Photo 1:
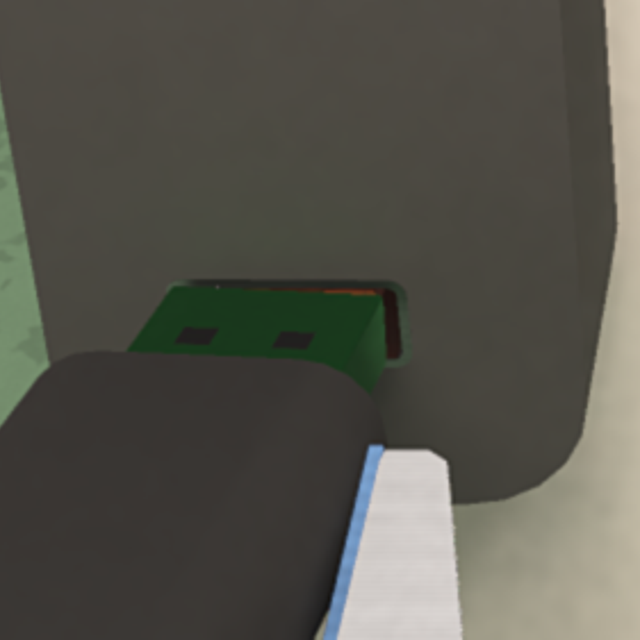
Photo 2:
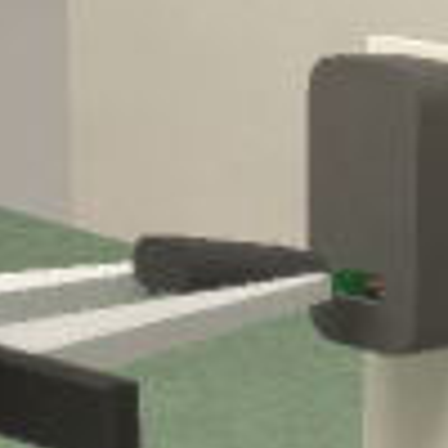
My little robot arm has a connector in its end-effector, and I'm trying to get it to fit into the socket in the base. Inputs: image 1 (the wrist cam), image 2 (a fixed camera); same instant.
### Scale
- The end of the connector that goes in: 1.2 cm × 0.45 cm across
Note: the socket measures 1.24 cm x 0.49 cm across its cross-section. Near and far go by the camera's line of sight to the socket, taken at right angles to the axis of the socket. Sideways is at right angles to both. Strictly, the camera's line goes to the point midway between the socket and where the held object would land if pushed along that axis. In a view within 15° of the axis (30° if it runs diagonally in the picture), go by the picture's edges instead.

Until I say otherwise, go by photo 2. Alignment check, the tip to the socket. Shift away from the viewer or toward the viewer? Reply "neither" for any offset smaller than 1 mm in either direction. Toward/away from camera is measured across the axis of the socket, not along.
neither

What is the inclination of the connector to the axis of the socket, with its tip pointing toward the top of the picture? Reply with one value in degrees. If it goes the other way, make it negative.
-9

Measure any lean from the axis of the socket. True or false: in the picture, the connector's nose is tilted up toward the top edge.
False

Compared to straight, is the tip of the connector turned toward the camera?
Yes

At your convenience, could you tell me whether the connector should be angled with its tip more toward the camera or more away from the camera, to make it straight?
Away
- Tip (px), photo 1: (279, 324)
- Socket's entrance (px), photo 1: (290, 323)
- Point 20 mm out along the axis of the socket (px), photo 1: (203, 571)
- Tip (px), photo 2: (349, 279)
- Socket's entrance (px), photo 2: (356, 285)
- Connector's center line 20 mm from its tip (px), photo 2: (267, 273)
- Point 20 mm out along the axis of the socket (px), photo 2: (278, 295)
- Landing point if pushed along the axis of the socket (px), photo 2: (356, 279)
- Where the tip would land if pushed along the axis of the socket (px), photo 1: (286, 305)

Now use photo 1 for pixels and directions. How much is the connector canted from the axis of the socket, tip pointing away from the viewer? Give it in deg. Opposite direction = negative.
7
